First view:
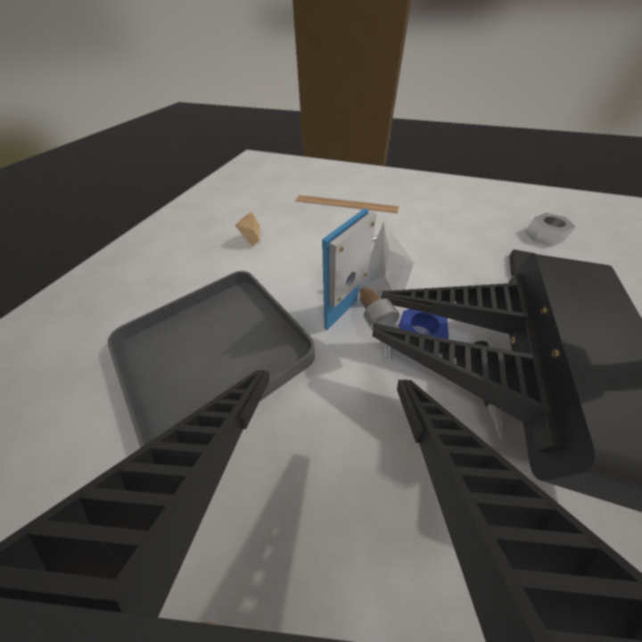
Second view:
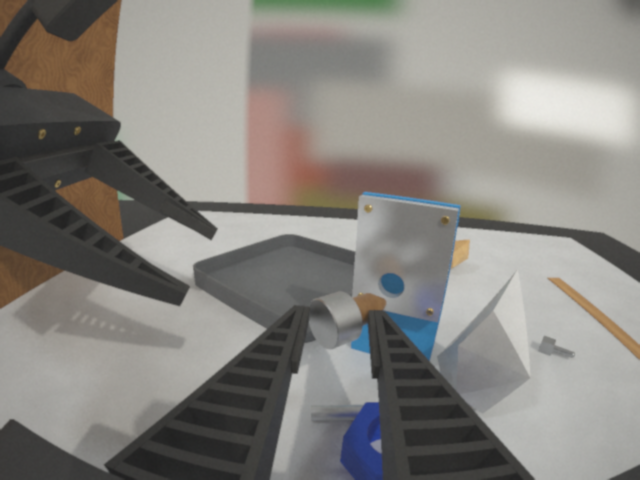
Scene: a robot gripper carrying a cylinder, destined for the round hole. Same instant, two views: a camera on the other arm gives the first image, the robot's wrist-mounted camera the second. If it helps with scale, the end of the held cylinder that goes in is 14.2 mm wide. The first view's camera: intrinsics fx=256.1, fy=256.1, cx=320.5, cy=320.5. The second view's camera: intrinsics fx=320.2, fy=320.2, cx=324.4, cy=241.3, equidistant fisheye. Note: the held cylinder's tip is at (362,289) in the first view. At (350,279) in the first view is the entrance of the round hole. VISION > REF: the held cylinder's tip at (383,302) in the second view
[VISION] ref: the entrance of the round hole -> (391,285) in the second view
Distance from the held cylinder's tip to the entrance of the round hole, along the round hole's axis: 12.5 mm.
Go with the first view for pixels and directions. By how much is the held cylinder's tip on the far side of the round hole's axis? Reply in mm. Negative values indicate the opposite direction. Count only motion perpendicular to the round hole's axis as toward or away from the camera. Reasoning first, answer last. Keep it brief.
The first view: leading end at (362,289), round hole at (350,279)
The second view: leading end at (383,302), round hole at (391,285)
Let g be the gap along the axis, d the offset away from the first view's camera, and s the offset downward in the first view
s ≈ 2.6 mm
In the first view it looks 12.5 mm out along the axis: 0.92 g + 0.39 d = 12.5
In the second view it looks 1.3 mm across the axis (right is positive): 0.91 d - 0.42 s = 1.3
Solving: g = 12.5 mm, d = 2.6 mm
Answer: 2.6
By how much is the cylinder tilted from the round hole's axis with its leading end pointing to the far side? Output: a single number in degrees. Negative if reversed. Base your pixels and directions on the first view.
21
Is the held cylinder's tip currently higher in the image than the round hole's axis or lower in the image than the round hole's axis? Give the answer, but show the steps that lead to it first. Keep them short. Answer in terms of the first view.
Leading end at (362,289), round hole at (350,279)
Gap along the axis ≈ 12.5 mm
Pushed straight in, it lands at (350,282)
Its miss has a component of 3.2 px toward the bottom of the picture
Scale that way ≈ 1.22 px/mm
Offset = 3.2 / 1.22 = 2.6 mm
Answer: Lower
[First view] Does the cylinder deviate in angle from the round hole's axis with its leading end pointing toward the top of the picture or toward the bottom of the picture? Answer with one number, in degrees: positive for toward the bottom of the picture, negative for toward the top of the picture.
-21
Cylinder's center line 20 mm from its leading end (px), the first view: (374,306)
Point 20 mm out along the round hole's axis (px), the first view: (371,290)
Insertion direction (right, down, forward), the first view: [-0.77, -0.49, 0.41]
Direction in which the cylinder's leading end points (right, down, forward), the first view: [-0.36, -0.73, 0.59]
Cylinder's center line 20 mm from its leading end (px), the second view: (352,313)
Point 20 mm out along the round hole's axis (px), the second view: (380,302)
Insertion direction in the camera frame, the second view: [0.44, -0.28, 0.86]
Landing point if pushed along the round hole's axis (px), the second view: (390,291)
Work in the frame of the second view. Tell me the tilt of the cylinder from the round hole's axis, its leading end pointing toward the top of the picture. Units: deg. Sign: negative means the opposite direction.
-1
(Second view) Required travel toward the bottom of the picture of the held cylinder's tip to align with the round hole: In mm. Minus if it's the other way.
-3.7
